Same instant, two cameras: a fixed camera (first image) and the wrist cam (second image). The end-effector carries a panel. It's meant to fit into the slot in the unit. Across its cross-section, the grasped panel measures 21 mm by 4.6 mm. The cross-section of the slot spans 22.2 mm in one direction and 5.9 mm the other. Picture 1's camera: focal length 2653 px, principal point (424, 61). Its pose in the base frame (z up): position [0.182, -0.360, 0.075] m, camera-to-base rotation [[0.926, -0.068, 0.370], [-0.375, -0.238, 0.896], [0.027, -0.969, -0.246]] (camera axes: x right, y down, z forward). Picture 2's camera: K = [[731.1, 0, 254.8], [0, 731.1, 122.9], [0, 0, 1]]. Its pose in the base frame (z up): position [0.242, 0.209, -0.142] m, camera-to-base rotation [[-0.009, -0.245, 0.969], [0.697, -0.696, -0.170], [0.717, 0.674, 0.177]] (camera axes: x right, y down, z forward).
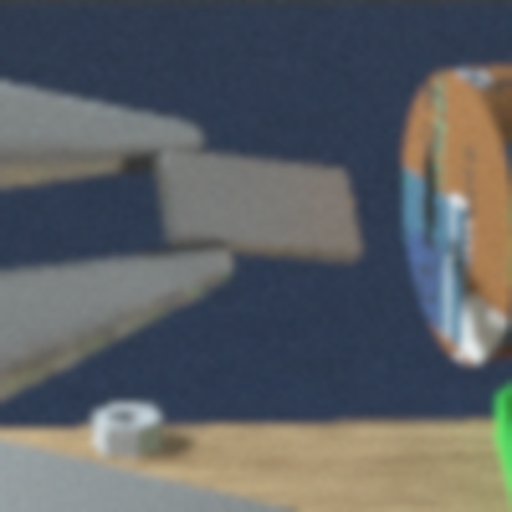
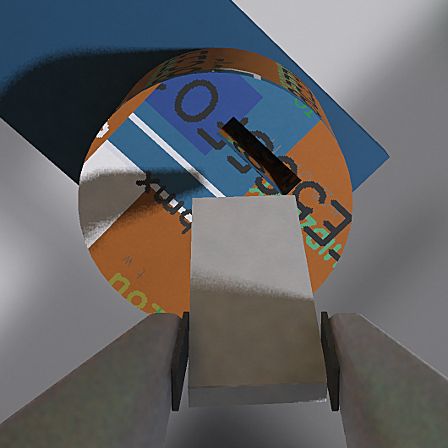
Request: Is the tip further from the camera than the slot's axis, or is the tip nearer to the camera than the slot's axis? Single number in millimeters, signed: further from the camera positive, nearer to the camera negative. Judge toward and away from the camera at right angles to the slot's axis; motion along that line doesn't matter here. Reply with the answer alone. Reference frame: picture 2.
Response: 3.6
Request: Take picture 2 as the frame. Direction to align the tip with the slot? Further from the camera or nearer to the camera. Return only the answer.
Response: nearer
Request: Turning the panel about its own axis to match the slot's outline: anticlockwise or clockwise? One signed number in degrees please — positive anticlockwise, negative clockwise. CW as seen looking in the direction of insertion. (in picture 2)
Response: -44
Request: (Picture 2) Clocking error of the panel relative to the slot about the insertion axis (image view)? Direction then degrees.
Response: CCW 44 deg
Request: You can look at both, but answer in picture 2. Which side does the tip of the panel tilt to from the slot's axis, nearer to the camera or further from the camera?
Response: nearer
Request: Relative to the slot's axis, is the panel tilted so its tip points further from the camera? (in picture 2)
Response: no
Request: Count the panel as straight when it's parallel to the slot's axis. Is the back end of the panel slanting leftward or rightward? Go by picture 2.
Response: It slants rightward.
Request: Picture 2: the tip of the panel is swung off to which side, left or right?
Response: left
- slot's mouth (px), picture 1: (429, 201)
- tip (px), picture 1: (348, 216)
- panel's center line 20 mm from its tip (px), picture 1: (273, 208)
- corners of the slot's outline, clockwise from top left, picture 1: (426, 151), (435, 158), (433, 251), (423, 244)
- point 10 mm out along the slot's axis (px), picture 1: (388, 205)
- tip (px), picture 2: (243, 204)
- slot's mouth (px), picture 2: (259, 157)
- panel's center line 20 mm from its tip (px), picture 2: (248, 271)
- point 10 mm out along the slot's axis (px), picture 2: (259, 170)
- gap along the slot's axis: 21.6 mm
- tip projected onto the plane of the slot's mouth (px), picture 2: (244, 172)
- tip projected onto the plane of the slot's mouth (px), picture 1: (438, 207)
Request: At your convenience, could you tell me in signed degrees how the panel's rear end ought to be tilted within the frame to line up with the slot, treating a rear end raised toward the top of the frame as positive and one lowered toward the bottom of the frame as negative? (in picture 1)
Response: -10°
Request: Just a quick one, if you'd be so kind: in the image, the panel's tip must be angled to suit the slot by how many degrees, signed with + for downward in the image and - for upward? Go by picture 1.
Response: -10°
